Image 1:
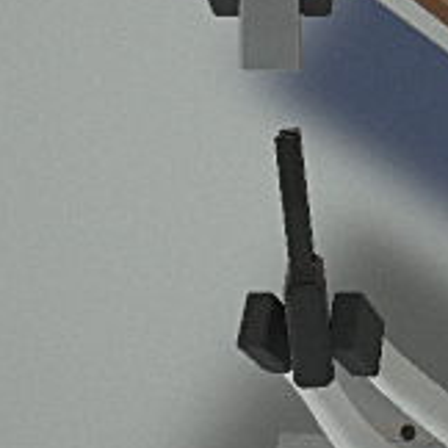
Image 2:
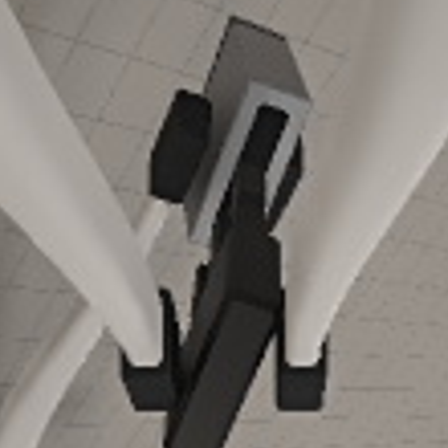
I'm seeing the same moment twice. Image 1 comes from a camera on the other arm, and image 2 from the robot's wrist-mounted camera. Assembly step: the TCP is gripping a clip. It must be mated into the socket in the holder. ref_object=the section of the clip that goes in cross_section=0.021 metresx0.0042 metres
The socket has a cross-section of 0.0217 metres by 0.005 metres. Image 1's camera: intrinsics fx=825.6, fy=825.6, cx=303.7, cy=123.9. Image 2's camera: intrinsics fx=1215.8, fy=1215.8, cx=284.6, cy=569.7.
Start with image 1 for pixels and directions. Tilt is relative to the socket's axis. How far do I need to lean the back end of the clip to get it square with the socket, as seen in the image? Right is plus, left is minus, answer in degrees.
-7°
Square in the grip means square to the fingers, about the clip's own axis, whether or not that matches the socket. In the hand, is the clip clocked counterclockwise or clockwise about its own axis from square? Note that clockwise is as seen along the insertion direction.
clockwise
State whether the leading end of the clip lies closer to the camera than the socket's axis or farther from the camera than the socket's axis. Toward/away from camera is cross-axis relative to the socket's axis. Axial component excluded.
closer
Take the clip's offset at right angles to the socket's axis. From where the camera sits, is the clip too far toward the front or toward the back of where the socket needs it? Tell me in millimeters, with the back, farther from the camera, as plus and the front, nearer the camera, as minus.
-4 mm
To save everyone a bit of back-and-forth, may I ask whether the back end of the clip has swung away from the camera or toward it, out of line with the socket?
Toward
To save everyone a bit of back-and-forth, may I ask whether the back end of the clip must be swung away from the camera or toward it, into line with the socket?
Away
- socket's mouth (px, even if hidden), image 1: [272, 68]
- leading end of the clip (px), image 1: [287, 132]
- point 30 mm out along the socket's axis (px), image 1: [273, 224]
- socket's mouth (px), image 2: [248, 174]
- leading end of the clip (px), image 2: [229, 224]
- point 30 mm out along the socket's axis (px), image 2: [273, 265]
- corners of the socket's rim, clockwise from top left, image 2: [260, 101], [291, 112], [238, 242], [209, 232]
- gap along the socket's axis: 12 mm
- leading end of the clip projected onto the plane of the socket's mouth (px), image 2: [222, 191]
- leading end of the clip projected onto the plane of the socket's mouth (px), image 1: [287, 69]
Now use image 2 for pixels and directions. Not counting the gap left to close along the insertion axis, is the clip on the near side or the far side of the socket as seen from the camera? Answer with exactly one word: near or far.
far
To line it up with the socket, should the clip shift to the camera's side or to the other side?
the camera's side
